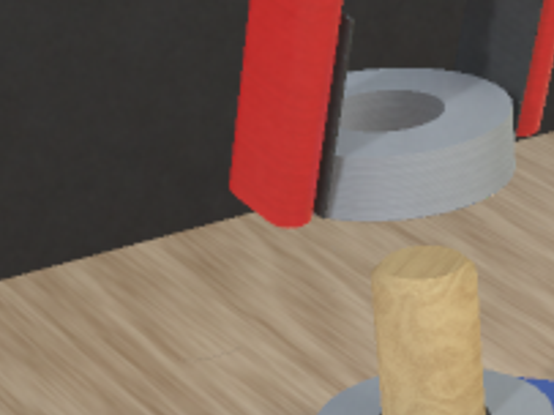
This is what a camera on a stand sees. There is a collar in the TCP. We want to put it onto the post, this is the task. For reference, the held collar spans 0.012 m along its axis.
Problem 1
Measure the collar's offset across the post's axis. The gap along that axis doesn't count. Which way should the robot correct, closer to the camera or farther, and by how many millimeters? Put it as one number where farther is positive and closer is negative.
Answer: -3.3 mm
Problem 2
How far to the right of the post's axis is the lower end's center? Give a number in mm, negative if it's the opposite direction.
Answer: -4.9
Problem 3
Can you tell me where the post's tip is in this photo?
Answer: (422, 262)
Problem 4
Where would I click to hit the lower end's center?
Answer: (389, 173)
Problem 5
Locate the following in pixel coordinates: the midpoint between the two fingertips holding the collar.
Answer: (389, 155)
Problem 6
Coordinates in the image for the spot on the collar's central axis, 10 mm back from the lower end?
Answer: (385, 121)
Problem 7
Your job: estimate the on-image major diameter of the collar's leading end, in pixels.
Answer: 252 px
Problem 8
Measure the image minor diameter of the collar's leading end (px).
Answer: 92 px
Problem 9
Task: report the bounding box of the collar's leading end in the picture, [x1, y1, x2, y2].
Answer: [263, 129, 515, 222]
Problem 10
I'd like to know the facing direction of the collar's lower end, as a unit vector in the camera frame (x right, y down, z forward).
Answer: [0.04, 0.87, 0.50]
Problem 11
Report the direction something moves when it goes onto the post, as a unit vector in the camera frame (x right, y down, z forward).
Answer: [0.04, 0.87, 0.50]
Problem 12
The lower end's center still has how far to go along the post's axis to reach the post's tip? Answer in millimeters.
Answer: 16.5 mm
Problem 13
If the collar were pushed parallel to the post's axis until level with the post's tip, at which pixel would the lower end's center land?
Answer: (396, 257)
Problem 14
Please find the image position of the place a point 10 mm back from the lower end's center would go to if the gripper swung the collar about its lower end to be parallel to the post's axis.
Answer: (385, 121)
